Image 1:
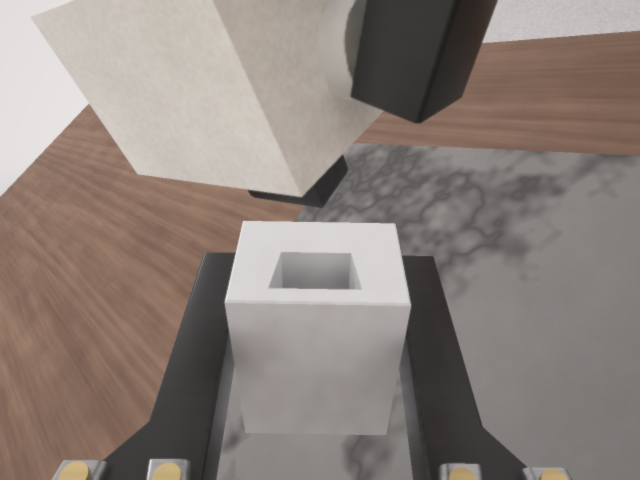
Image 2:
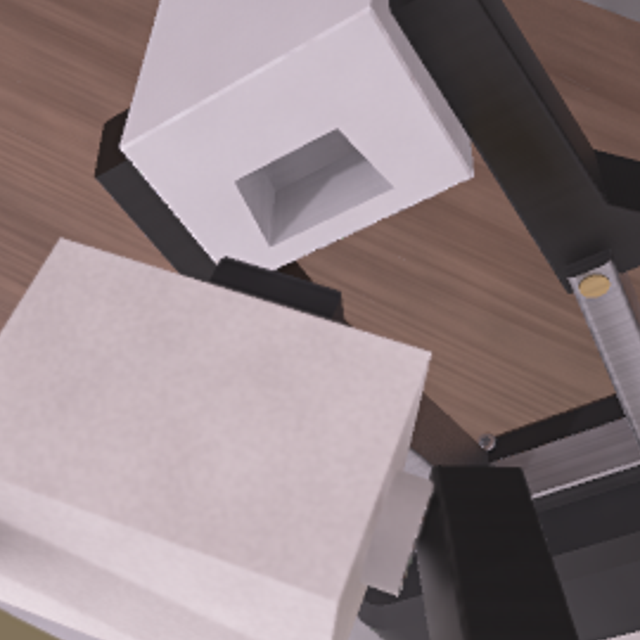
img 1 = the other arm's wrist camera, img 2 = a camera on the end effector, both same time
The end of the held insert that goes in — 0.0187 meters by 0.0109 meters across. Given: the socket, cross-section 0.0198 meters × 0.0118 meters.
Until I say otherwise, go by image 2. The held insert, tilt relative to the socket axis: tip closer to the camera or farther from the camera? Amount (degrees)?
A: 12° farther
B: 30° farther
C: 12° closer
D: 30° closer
C

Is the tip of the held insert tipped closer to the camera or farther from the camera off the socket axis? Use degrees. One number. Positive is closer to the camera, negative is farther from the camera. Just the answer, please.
12

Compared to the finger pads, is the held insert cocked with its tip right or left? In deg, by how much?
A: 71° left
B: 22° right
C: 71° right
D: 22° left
B

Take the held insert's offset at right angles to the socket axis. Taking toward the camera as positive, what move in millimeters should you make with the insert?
1.6 mm

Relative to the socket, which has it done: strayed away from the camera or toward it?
away

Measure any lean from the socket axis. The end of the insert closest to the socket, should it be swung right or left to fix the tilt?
It should be swung left.

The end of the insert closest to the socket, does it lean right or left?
It leans right.

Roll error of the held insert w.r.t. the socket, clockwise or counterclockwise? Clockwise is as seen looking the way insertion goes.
clockwise

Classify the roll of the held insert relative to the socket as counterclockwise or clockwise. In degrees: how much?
36° clockwise

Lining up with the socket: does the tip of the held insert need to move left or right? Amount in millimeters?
2.2 mm right

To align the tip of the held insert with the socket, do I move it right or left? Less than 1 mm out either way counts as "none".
right
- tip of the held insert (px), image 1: (302, 186)
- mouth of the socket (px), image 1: (315, 269)
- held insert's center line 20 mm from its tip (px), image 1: (259, 89)
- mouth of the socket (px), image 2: (307, 187)
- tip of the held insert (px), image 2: (281, 300)
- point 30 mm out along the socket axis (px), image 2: (297, 338)
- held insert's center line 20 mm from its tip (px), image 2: (219, 430)
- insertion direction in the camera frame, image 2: [0.08, -0.72, 0.69]
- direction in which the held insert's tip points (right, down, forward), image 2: [0.37, -0.79, 0.49]
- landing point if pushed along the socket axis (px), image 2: (290, 196)
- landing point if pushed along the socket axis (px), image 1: (303, 269)

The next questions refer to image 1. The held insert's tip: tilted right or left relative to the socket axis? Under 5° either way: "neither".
right

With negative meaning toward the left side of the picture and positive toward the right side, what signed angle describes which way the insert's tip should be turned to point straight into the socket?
-20°
